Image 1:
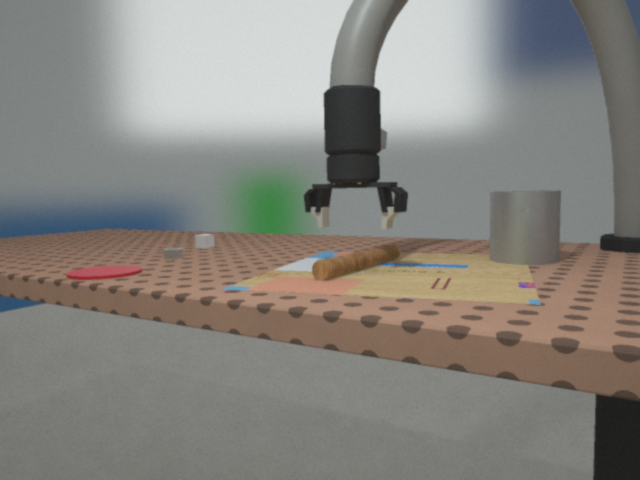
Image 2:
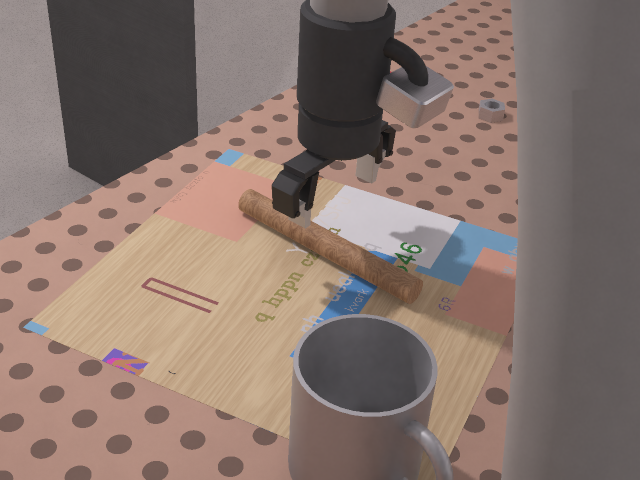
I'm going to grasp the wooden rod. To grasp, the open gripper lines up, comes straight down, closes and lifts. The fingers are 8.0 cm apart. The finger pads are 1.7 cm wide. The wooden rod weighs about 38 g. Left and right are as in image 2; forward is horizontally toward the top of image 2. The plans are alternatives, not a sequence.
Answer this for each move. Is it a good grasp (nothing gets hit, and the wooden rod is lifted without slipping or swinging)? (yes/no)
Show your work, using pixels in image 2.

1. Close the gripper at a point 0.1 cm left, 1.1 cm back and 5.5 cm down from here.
Open fingertips: (297, 285) and (357, 241)
Their height above the table: -0.6 cm
Way in: a finger hits the table at (289, 275).
Answer: no

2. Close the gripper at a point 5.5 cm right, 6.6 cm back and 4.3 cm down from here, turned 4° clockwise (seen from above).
Open fingertips: (369, 319) and (434, 273)
Their height above the table: 0.7 cm
Way in: clear.
The fingers overlap it by 1.4 cm from their tips.
Width at the pads: 2.0 cm
Once gripped, the pads press on it head-on.
Weight: about 38 g
Center of mass: (325, 243), 8.5 cm horizontally from the middle of where it's gripped
The pads can hold that.
Answer: yes

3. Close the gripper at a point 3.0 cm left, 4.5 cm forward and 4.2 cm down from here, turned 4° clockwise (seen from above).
Open fingertips: (262, 227) and (326, 191)
Their height above the table: 0.8 cm
Way in: clear.
The fingers overlap it by 1.4 cm from their tips.
Width at the pads: 2.1 cm
Once gripped, the pads press on it head-on.
Weight: about 38 g
Center of mass: (325, 243), 5.5 cm horizontally from the middle of where it's gripped
The pads can hold that.
Answer: yes

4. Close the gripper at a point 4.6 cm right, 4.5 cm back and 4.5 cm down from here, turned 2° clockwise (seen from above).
Open fingertips: (356, 304) and (417, 259)
Their height above the table: 0.5 cm
Way in: clear.
The fingers overlap it by 1.7 cm from their tips.
Width at the pads: 2.0 cm
Once gripped, the pads press on it head-on.
Weight: about 38 g
Center of mass: (325, 243), 6.3 cm horizontally from the middle of where it's gripped
The pads can hold that.
Answer: yes

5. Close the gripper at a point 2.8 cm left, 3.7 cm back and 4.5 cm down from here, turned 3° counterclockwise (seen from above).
Open fingertips: (264, 295) and (325, 247)
Their height above the table: 0.5 cm
Way in: a finger hits the wooden rod at (318, 228).
Answer: no

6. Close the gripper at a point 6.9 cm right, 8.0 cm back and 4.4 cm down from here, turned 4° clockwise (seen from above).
Open fingertips: (387, 334) and (452, 286)
Their height above the table: 0.6 cm
Way in: clear.
Between the pads: nothing. They close 0.4 cm to the side of it.
Answer: no
